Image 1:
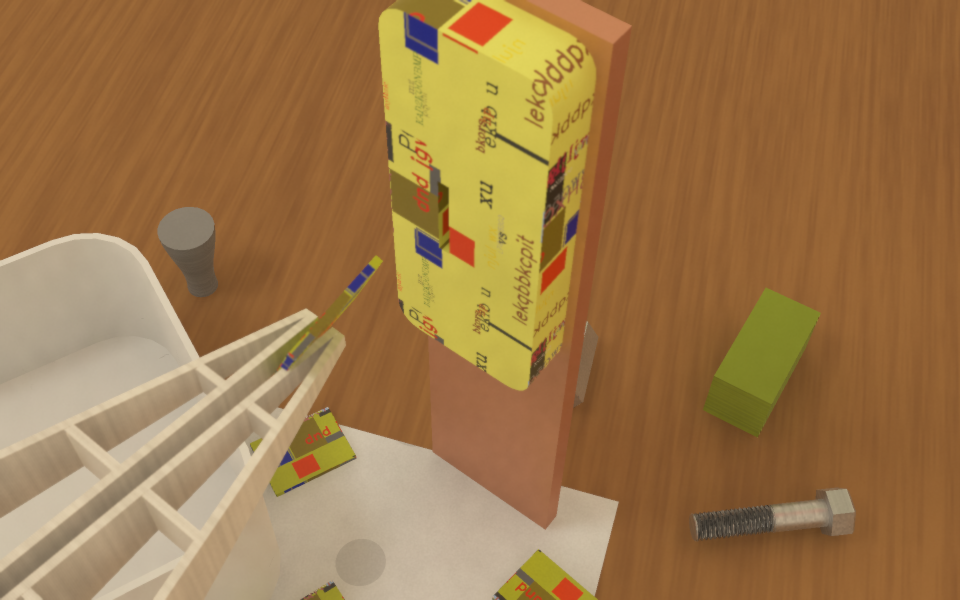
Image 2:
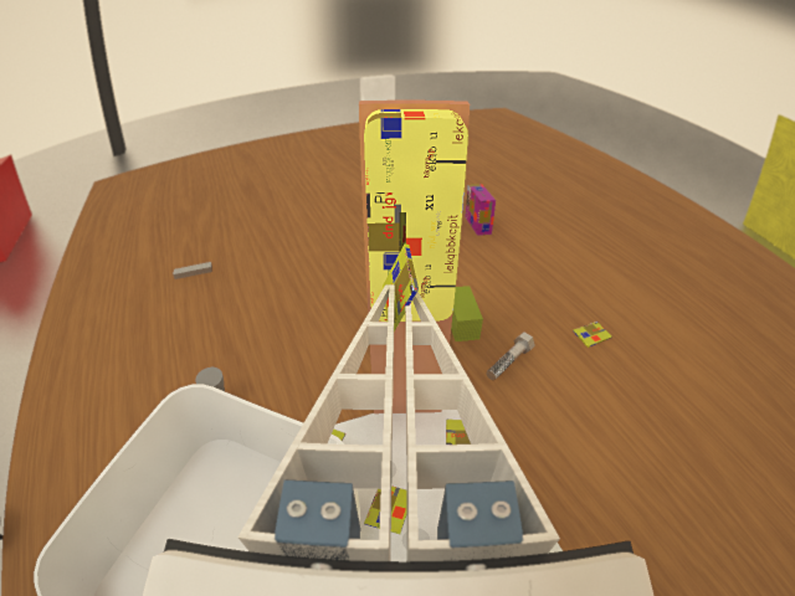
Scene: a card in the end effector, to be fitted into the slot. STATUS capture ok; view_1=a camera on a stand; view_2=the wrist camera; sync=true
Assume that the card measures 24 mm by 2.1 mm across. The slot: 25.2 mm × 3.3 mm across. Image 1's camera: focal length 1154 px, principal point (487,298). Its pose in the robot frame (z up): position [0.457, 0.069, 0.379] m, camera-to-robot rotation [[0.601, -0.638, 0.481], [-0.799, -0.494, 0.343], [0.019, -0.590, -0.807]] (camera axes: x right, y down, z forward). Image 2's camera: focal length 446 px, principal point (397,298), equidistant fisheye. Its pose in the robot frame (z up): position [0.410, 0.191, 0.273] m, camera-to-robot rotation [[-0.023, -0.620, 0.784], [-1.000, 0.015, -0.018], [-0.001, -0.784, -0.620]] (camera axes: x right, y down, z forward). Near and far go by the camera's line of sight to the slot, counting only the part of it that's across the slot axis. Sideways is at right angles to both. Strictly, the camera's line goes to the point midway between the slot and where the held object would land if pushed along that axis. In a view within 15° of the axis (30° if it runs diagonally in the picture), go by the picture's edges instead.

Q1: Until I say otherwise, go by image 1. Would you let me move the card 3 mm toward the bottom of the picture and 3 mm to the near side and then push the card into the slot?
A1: Not yet. Swing the card's rear end 4 deg toward the top of the picture, pivoting on its leading end. Roll it 24 deg counterclockwise, as seen from its rear end. Then make that move, and slide it straight in.

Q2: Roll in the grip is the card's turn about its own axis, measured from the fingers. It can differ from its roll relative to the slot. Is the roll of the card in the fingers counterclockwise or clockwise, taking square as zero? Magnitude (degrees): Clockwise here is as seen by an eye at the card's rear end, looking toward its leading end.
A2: clockwise, 24 deg
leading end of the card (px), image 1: (365,277)
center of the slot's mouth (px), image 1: (443,218)
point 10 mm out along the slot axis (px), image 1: (418,243)
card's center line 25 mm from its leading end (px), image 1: (299,351)
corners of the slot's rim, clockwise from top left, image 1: (437,180), (448,187), (449,254), (439,247)
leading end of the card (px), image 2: (395,265)
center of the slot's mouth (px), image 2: (402,235)
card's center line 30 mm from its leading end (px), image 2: (402,308)
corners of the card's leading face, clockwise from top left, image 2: (404,243), (408,244), (386,286), (382,285)
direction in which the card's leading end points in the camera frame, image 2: [-0.10, -0.62, 0.78]
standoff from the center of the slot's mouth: 25 mm
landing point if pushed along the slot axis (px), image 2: (394,237)
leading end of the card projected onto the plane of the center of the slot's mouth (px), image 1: (431,214)

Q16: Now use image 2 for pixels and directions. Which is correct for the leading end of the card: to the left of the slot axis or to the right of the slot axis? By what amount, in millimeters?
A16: left, 4 mm

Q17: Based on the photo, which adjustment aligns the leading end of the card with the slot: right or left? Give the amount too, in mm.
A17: right, 4 mm
